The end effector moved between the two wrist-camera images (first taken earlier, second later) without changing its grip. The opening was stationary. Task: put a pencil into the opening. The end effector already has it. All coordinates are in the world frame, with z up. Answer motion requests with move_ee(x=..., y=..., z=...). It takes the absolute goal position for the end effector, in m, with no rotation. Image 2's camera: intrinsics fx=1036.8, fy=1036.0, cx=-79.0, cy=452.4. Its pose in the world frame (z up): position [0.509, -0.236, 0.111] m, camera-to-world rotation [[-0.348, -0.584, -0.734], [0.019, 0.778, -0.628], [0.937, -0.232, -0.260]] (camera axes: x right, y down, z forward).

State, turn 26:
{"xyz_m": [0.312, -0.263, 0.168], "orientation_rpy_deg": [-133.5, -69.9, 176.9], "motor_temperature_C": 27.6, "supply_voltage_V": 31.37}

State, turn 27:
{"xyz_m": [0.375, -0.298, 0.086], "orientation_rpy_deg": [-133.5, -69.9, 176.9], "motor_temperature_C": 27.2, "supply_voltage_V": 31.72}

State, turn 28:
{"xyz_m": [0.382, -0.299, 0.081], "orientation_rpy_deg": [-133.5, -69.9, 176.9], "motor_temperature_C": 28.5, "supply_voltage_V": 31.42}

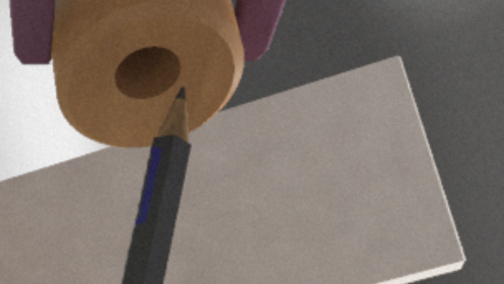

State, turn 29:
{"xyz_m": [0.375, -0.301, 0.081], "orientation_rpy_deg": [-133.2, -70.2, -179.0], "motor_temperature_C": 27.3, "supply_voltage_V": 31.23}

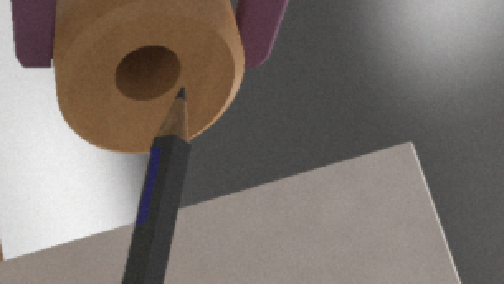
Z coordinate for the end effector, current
0.081 m
